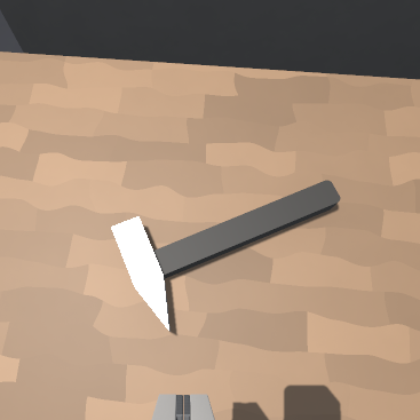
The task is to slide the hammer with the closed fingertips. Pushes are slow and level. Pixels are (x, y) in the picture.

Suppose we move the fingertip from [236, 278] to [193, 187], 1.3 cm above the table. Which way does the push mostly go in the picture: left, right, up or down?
up

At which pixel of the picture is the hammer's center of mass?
[154, 262]

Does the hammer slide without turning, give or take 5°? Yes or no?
No
